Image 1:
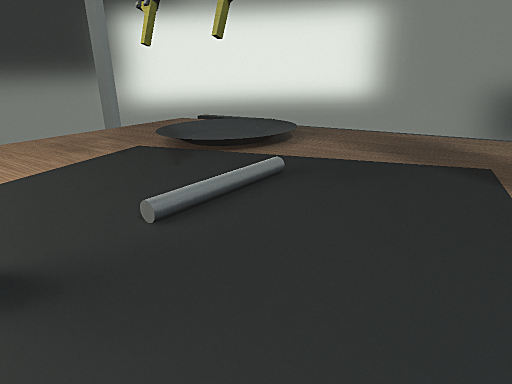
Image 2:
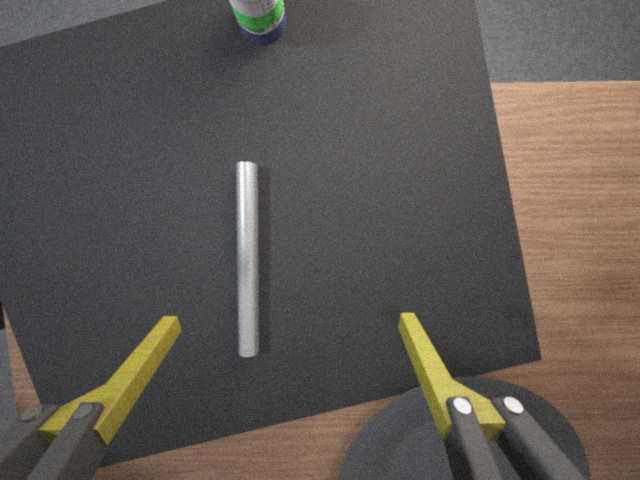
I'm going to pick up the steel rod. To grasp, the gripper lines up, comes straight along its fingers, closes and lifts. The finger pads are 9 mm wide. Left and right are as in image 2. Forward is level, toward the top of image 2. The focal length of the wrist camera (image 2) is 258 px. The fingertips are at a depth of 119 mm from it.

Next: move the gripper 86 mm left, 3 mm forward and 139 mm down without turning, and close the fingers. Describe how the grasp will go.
It's held firmly, and lifts cleanly.

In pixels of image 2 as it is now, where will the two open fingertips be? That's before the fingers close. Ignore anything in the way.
(167, 262) and (269, 261)

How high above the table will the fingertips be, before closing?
11 mm

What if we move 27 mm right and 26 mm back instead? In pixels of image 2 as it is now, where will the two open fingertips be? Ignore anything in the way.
(240, 377) and (456, 374)

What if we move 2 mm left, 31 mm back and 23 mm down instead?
(200, 360) and (381, 358)

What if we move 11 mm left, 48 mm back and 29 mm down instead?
(190, 383) and (362, 380)

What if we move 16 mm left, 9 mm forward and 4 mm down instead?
(147, 301) and (362, 299)

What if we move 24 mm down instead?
(202, 305) and (385, 303)

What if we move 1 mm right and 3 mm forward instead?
(181, 317) and (402, 314)

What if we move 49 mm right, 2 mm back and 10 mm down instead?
(288, 319) and (491, 317)
